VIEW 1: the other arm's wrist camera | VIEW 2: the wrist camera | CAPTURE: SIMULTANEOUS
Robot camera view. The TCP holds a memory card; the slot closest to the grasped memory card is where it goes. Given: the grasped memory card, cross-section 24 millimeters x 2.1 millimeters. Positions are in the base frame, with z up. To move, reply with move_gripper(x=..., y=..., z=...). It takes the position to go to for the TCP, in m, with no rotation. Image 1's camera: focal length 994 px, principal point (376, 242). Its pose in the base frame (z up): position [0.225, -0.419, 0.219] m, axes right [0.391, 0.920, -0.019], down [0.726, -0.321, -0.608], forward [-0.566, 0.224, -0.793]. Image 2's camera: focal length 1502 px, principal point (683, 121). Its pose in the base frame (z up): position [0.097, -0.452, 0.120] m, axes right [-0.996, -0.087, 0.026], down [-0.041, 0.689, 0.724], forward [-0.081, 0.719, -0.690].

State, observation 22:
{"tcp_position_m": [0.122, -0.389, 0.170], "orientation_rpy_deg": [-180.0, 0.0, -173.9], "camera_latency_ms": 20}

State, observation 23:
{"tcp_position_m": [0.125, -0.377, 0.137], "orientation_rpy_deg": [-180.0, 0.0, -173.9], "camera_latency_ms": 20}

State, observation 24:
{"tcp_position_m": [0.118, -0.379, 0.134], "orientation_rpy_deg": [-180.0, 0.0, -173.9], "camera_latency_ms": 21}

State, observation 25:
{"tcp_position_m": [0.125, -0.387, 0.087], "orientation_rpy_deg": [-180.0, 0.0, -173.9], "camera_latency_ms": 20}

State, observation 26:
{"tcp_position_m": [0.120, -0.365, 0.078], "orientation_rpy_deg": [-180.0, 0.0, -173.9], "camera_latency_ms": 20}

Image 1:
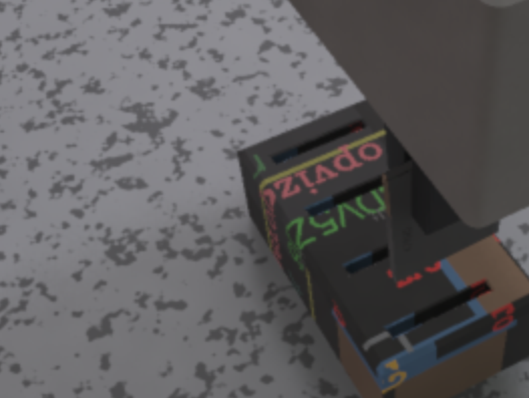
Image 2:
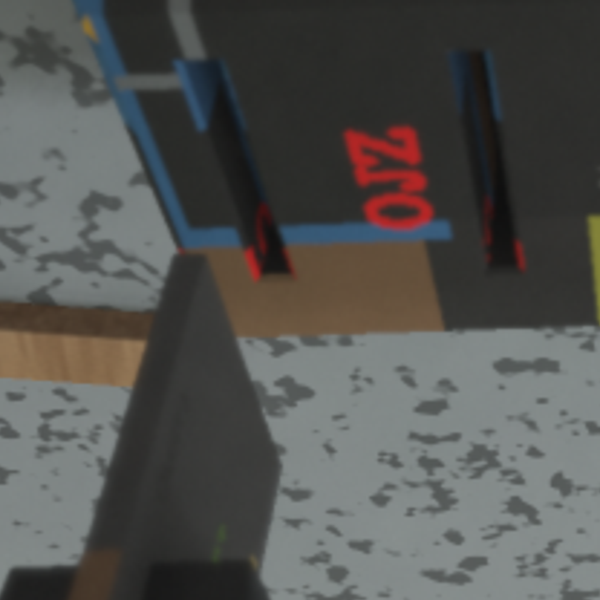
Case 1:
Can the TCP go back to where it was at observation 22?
move_gripper(x=0.122, y=-0.389, z=0.170)

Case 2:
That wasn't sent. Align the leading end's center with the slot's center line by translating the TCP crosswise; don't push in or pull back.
move_gripper(x=0.122, y=-0.367, z=0.078)

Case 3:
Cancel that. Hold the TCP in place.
move_gripper(x=0.120, y=-0.365, z=0.078)
